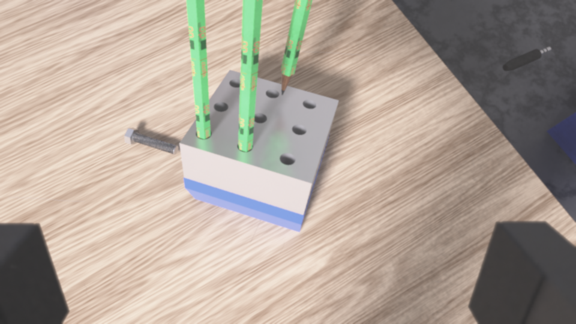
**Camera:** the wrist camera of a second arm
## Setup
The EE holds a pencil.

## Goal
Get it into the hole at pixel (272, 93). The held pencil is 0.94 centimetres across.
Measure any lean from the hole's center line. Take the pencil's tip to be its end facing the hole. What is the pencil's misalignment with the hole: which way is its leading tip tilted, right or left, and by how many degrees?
Left, 4 degrees
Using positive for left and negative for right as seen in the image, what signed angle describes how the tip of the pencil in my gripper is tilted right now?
4°
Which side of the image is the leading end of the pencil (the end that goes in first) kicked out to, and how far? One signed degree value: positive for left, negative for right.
4°
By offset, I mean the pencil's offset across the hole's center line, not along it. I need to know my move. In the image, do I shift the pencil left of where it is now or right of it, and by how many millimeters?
Left of it, 7.0 mm
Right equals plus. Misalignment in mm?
7.0 mm
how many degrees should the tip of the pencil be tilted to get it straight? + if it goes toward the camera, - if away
+4°
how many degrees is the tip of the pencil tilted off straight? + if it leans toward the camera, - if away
-4°
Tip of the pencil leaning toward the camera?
No
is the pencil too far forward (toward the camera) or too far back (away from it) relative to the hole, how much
too far forward, 8.2 mm
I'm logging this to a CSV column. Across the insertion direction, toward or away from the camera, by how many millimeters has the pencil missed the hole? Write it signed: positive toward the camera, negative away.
8.2
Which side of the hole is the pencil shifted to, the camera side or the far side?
The camera side, 8.2 mm.
